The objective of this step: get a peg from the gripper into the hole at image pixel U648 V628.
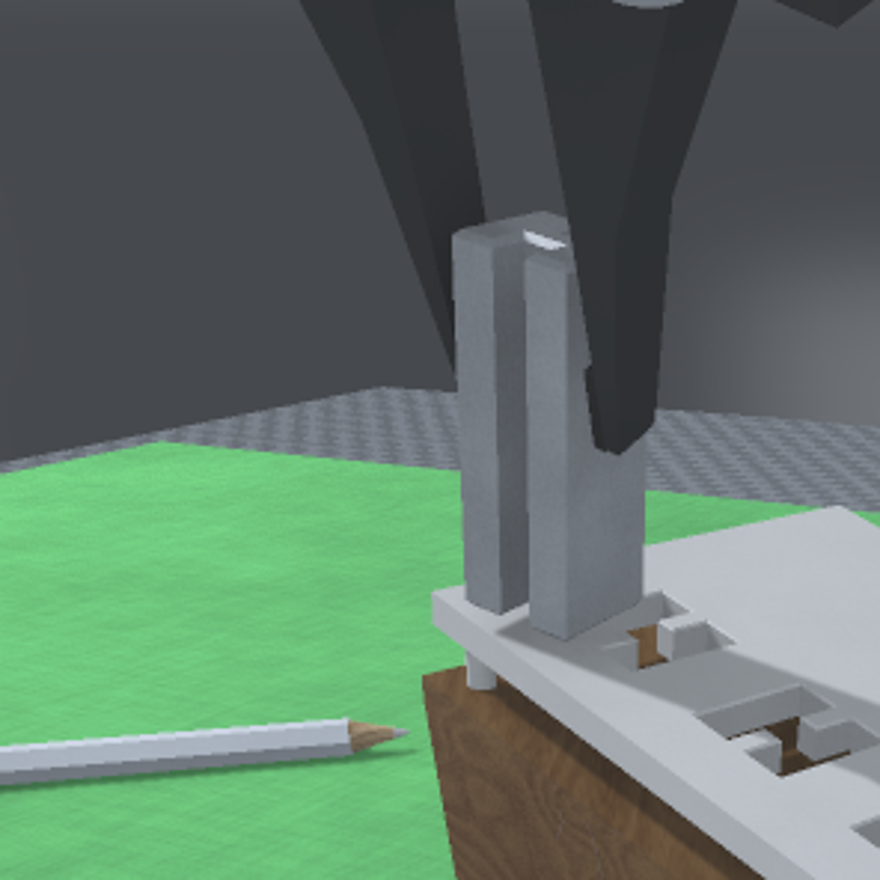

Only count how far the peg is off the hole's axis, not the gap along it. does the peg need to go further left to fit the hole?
no
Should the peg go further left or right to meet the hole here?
right
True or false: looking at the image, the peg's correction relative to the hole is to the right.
True
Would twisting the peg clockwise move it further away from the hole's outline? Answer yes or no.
No
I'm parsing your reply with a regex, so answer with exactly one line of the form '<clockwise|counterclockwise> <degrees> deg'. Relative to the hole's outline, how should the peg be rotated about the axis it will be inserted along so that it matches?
clockwise 19 deg
